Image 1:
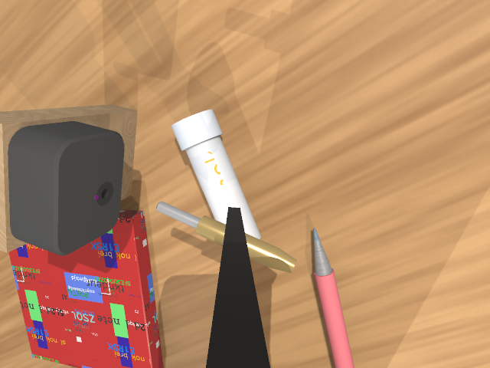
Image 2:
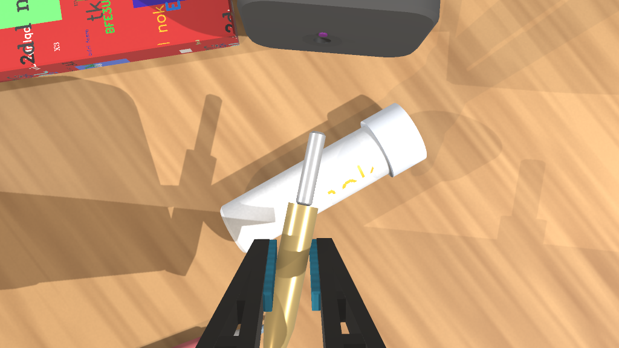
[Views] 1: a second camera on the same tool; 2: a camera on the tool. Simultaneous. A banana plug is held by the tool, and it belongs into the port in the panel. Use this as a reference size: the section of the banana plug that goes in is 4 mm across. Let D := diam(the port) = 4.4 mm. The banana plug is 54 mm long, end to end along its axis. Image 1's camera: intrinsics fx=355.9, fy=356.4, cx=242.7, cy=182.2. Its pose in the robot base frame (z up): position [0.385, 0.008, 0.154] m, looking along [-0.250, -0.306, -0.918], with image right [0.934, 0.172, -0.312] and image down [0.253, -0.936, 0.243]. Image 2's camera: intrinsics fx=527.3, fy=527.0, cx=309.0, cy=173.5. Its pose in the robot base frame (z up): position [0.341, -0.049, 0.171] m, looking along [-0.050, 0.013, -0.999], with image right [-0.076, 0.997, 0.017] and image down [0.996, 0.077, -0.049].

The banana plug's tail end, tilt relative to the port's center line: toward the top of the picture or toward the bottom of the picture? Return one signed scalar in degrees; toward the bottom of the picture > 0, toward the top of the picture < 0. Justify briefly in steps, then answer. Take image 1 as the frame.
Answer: Tip at (158, 205)
50 mm back along its center line: (283, 261)
If it were straight, that would be at (288, 245)
The difference has a component of 17.0 px toward the bottom of the picture
At about 2.98 px/mm, that's 17.0 / 2.98 = 5.7 mm
Its tail end leans asin(5.7 / 50) = 7° that way, so its tip points toward the top of the picture
Answer: 7
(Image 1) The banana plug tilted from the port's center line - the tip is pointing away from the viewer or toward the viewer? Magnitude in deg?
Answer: toward, 3°
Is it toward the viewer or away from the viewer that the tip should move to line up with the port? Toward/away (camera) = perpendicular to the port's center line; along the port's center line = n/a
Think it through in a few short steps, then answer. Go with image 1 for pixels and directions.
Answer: Image 1: tip at (158, 205), port at (105, 193)
Image 2: tip at (318, 132), port at (322, 40)
Let g be the gap along the axis, d the offset away from image 1's camera, and s the offset downward in image 1
s ≈ -1.7 mm
In image 1 it looks 19.0 mm out along the axis: 0.83 g + 0.56 d = 19.0
In image 2 it looks 0.7 mm across the axis (right is positive): -0.46 d - 0.89 s = 0.7
Solving: g = 21.7 mm, d = 1.8 mm
Answer: toward
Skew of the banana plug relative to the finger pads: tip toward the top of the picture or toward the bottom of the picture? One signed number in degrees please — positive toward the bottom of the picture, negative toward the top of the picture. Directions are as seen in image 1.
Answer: -12
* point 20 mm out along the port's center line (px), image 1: (150, 208)
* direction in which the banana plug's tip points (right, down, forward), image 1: [-0.90, -0.37, 0.22]
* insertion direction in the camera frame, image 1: [-0.93, -0.25, 0.25]
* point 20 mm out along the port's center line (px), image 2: (315, 122)
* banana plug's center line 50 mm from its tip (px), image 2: (276, 337)
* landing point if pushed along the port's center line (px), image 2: (324, 43)
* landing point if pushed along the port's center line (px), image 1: (109, 190)
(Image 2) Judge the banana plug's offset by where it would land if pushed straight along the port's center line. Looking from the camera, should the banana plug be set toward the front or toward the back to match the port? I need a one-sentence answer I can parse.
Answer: It should be set toward the front.
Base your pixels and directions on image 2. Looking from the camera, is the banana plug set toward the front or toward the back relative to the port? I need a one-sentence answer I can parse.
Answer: It is set toward the back.
